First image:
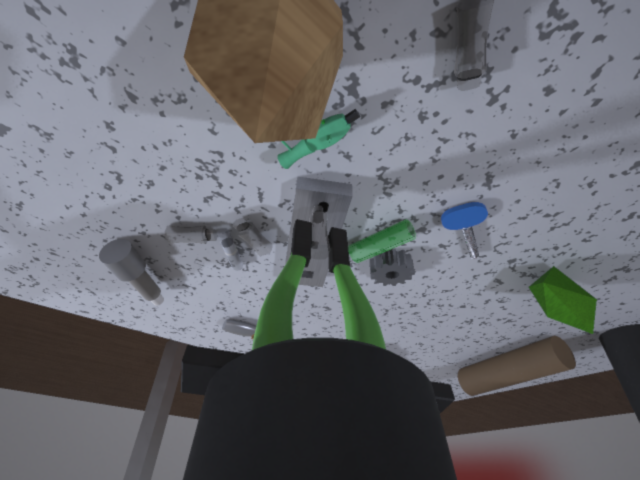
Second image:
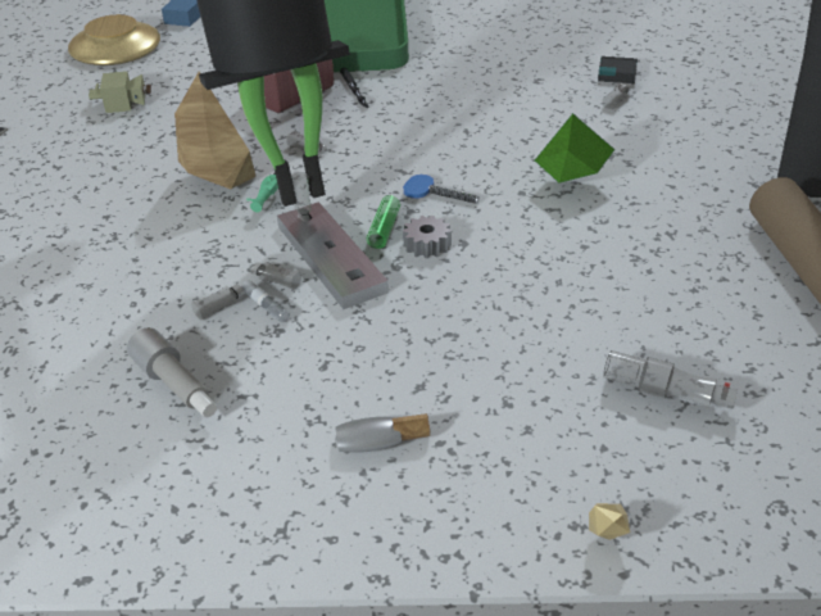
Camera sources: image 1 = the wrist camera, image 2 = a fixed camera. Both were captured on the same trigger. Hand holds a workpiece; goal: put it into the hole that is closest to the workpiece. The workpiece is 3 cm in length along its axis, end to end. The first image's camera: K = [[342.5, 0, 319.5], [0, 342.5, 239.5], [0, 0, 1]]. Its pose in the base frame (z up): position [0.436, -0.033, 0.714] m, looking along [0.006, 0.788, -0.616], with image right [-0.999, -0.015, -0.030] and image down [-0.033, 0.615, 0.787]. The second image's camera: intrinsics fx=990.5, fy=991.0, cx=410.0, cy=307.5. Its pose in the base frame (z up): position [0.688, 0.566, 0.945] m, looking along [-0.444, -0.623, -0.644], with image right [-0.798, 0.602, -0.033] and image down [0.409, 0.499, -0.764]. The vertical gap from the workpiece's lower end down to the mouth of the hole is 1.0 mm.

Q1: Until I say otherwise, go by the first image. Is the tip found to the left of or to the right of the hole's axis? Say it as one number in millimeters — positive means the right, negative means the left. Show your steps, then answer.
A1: Tip at x=317, y=210, hole at x=323, y=207
Gap along the axis ≈ 1.0 mm
Pushed straight in, it lands at x=317, y=209
Its miss has a component of 5.5 px to the left
Scale that way ≈ 1.82 px/mm
Offset = 5.5 / 1.82 = 3.0 mm
Final answer: -3.0
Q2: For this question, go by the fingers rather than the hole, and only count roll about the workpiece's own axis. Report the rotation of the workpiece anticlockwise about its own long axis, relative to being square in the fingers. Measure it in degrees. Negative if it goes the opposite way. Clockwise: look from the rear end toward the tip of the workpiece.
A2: 8
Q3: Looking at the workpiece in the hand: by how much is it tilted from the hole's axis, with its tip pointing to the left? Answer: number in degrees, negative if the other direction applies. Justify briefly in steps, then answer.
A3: Tip at x=317, y=210
20 mm back along its center line: x=319, y=237
If it were straight, that would be at x=316, y=239
The difference has a component of 3.0 px to the right
At about 1.95 px/mm, that's 3.0 / 1.95 = 1.5 mm
Its rear end leans asin(1.5 / 20) = 4° that way, so its tip points to the left
Final answer: 4
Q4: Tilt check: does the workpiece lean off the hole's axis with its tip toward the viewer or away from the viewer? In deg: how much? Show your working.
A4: If it were straight, the workpiece would be seen about 47° from end-on
It's seen about 43° from end-on
Its rear end leans 47 - 43 = 4° toward the viewer, so its tip points away from the viewer
Final answer: 4° away
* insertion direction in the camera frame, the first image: [0.03, -0.79, 0.62]
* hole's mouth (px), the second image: x=306, y=216
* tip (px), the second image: x=304, y=218
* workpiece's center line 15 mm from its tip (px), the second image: x=302, y=197
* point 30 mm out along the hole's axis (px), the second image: x=301, y=176
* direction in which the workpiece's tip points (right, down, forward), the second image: [0.02, 0.83, 0.56]
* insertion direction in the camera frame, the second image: [0.03, 0.76, 0.64]
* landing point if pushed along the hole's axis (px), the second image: x=304, y=219
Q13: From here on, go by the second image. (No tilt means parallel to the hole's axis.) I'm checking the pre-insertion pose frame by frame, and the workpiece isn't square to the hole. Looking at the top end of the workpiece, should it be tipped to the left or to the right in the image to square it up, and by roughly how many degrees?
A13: To the left, about 2°
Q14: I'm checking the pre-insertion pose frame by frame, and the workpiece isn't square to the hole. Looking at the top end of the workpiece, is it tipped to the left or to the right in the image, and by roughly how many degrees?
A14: To the right, about 2°
